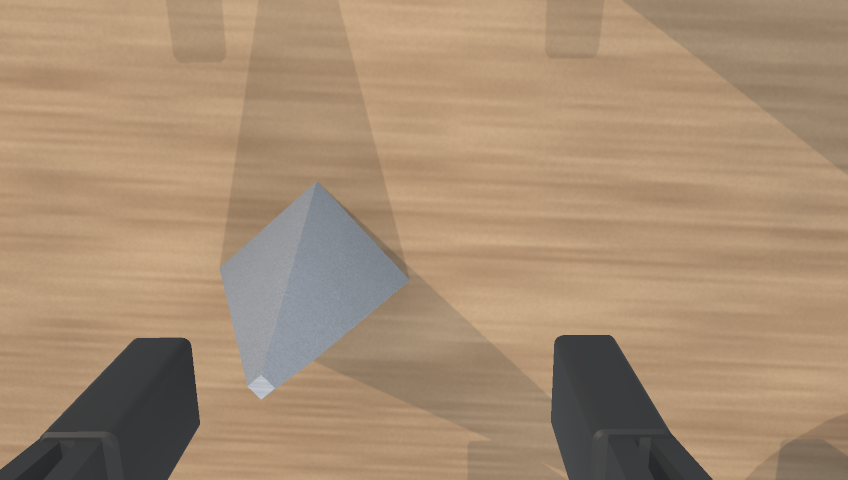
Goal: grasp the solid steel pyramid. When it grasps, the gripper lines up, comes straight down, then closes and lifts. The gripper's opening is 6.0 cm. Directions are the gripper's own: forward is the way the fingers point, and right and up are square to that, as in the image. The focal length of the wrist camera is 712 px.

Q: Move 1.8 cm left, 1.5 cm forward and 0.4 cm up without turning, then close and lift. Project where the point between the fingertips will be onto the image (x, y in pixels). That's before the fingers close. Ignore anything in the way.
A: (282, 323)

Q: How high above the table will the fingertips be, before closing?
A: 2.4 cm

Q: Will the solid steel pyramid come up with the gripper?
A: Yes.
